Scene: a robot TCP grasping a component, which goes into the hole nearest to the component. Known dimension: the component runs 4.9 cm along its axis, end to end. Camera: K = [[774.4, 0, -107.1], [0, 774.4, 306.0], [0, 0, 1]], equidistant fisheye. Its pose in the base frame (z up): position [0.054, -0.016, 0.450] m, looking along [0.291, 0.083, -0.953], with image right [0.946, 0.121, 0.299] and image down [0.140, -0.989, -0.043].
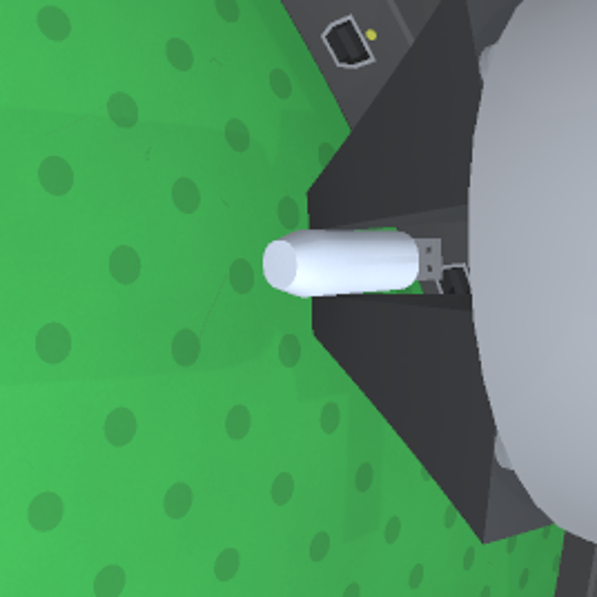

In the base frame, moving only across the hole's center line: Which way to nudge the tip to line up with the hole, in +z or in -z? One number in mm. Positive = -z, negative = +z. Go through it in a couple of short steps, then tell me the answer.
Move right ≈ 7.9 mm, along [0.53, -0.57, 0.63]
Move away from the camera ≈ 4.0 mm, along [0.43, -0.46, -0.77]
z: 7.9 × 0.63 + 4.0 × -0.77 = 1.9 mm
Answer: -1.9
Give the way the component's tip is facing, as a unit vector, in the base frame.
[0.98, 0.20, -0.05]
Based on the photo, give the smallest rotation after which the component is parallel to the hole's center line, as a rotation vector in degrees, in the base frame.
[2, -2, 31]
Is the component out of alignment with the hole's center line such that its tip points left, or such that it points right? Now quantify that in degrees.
22° right
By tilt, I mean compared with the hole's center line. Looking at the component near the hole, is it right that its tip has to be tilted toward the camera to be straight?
Yes
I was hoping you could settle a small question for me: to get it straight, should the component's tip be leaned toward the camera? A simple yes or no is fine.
Yes
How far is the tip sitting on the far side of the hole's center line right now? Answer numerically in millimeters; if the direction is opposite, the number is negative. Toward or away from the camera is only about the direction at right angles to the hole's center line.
-4.0
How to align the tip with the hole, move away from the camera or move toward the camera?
Away
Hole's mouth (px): [454, 284]
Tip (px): [427, 259]
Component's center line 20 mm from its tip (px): [376, 260]
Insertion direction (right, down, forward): [0.78, -0.57, 0.27]
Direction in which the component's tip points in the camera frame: [0.94, -0.06, 0.34]
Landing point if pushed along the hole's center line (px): [434, 250]
